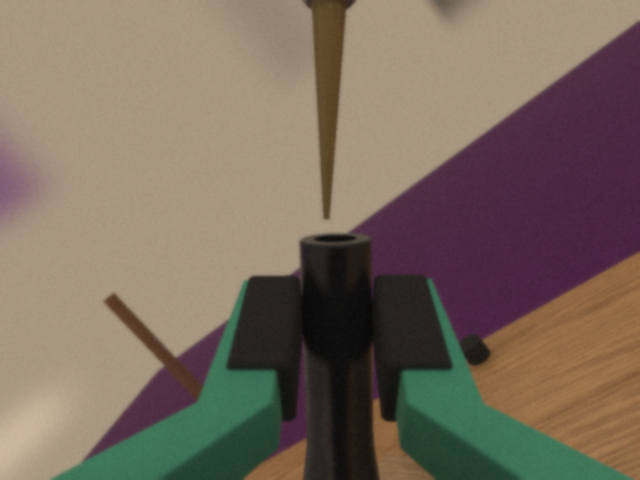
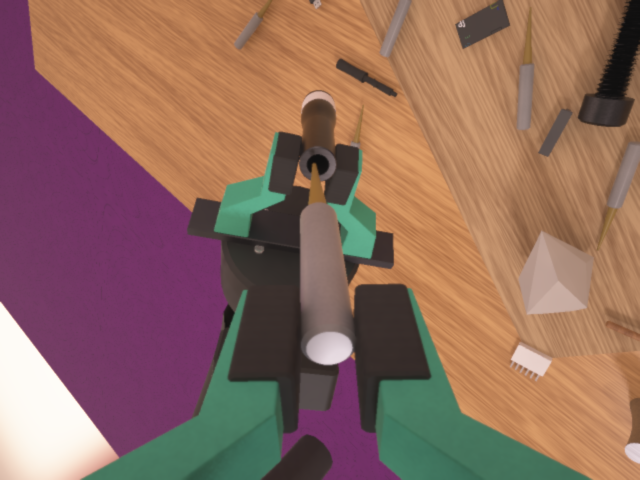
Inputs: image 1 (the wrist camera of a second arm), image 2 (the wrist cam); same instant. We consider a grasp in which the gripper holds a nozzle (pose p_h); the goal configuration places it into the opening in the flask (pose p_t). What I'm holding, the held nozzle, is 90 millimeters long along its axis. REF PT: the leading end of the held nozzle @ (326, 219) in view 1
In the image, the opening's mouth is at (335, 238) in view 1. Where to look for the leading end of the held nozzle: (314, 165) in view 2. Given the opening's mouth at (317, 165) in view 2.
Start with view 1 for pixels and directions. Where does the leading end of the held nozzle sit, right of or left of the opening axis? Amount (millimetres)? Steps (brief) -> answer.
Tip at (326, 219), opening at (335, 238)
Gap along the axis ≈ 3.7 mm
Pushed straight in, it lands at (326, 237)
Its miss has a component of 8.1 px left
Scale that way ≈ 5.03 px/mm
Offset = 8.1 / 5.03 = 1.6 mm
=> left, 1.6 mm
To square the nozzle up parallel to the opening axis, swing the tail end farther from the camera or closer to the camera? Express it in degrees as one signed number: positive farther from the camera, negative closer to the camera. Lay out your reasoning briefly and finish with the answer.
Tip at (326, 219)
30 mm back along its center line: (328, 59)
If it were straight, that would be at (321, 59)
The difference has a component of 0.8 px farther from the camera
At about 1.33 px/mm, that's 0.8 / 1.33 = 0.6 mm
Its tail end leans asin(0.6 / 30) = 1° that way, so its tip points closer to the camera
=> -1
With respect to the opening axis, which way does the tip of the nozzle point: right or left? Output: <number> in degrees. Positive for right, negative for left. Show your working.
Tip at (326, 219)
30 mm back along its center line: (328, 59)
If it were straight, that would be at (321, 59)
The difference has a component of 6.6 px right
At about 5.35 px/mm, that's 6.6 / 5.35 = 1.2 mm
Its tail end leans asin(1.2 / 30) = 2° that way, so its tip points left
=> -2
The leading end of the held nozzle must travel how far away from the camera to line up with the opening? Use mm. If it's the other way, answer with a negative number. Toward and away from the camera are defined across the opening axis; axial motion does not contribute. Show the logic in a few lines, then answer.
View 1: tip at (326, 219), opening at (335, 238)
View 2: tip at (314, 165), opening at (317, 165)
Let g be the gap along the axis, d the offset away from view 1's camera, and s the offset to the right in view 1
s ≈ -1.6 mm
In view 1 it looks 3.9 mm out along the axis: 0.98 g + 0.17 d = 3.9
In view 2 it looks 0.1 mm out along the axis: 0.38 g - 0.91 d + 0.18 s = 0.1
Solving: g = 3.8 mm, d = 1.2 mm
=> -1.2
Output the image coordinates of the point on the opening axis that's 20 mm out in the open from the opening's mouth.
(332, 134)
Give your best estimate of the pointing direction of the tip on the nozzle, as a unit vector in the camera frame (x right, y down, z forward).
[-0.01, 0.99, 0.16]
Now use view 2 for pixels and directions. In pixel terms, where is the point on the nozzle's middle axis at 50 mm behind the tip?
(320, 235)
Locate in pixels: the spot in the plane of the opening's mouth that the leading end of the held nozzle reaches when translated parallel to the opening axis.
(314, 161)
